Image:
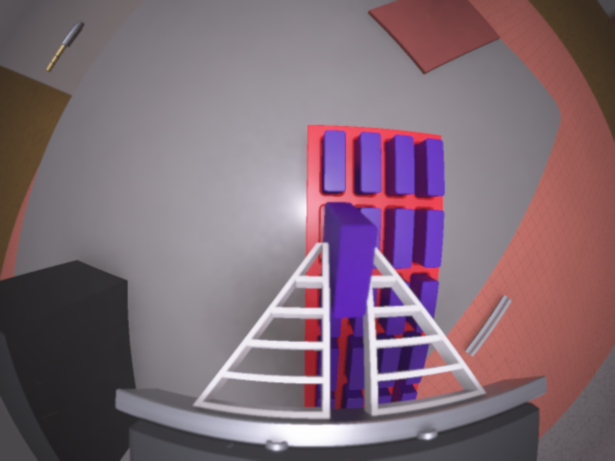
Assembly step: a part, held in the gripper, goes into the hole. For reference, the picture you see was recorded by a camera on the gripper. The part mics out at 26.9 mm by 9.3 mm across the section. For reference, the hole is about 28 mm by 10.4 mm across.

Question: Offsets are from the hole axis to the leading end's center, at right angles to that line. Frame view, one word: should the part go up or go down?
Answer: down
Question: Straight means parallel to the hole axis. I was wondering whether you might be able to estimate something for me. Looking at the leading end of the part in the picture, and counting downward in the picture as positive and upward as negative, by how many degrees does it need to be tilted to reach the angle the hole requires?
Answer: +13.8°
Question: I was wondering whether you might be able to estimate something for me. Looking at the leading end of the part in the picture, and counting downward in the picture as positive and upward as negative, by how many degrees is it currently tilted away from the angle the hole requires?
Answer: -13.8°
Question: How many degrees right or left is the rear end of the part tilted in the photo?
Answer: 5.3° right.
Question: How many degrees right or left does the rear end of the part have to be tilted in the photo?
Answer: 5.3° left.
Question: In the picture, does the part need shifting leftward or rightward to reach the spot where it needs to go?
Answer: It needs shifting rightward.
